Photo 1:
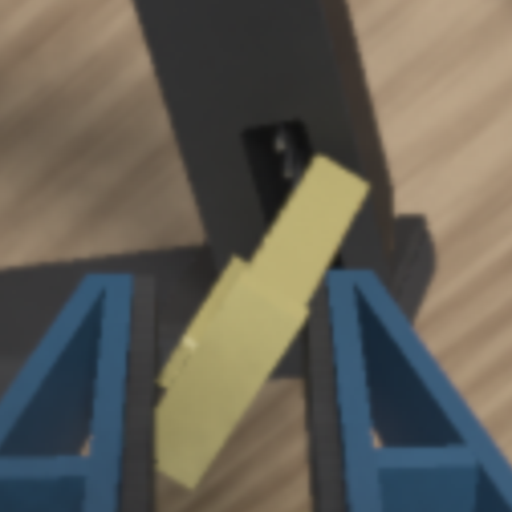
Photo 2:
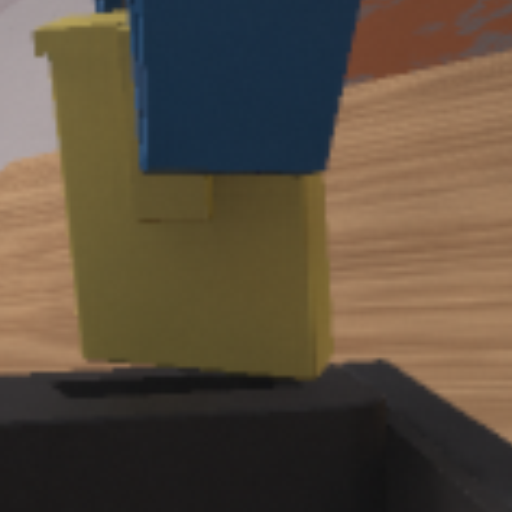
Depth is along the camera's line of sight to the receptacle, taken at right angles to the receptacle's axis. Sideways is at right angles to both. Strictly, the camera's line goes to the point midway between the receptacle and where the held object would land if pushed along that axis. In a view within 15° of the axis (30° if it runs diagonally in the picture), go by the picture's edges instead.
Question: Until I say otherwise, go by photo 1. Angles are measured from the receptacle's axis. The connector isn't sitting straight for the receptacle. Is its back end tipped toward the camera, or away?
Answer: Toward
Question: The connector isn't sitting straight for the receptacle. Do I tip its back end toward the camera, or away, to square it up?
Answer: Away
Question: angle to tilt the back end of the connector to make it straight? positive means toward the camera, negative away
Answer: -4°
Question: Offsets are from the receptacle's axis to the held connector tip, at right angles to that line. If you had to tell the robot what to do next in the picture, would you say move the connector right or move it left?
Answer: I'd say move it left.
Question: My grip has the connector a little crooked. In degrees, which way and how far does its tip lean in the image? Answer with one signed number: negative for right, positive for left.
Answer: -11°
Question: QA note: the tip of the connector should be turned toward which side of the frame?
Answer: Left
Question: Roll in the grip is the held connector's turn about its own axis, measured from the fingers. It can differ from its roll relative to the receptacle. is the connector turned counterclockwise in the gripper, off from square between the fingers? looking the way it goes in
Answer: no
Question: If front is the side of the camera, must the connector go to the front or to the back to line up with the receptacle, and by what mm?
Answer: To the front, 2 mm.
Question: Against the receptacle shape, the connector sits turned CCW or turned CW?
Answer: CW
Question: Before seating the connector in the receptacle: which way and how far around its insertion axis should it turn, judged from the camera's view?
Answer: counterclockwise 41°
